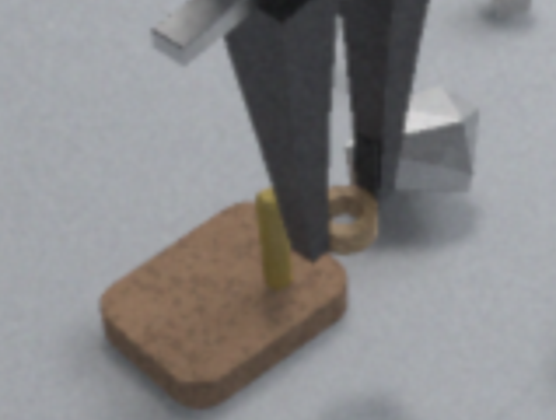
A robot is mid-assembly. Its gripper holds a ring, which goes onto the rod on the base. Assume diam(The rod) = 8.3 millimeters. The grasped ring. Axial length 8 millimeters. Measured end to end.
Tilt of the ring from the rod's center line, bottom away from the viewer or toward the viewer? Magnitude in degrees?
3° away
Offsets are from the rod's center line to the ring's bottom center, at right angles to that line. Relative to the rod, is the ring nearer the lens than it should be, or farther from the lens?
Nearer
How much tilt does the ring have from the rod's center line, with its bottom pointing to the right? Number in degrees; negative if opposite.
-1
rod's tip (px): (269,194)
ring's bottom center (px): (344,229)
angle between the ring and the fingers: 0°
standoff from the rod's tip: 6.8 mm
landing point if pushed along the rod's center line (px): (346,247)
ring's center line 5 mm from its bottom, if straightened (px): (343,216)
